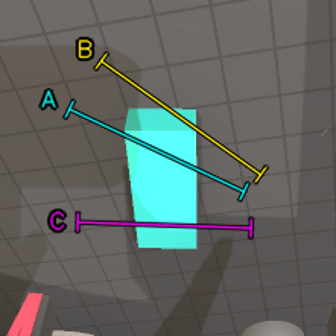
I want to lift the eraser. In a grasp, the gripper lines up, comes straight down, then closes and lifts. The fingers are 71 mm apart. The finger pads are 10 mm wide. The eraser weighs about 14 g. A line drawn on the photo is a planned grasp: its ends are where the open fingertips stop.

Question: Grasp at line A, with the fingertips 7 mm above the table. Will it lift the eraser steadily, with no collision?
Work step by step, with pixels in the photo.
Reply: Open fingertips: (69, 109) and (243, 191)
Way in: clear.
The fingers overlap it by 6 mm from their tips.
Width at the pads: 33 mm
Once gripped, the pads press on it about 5° from head-on.
Weight: about 14 g
Center of mass: (165, 183), 15 mm horizontally from the middle of where it's gripped
The pads can hold that.
Answer: Yes
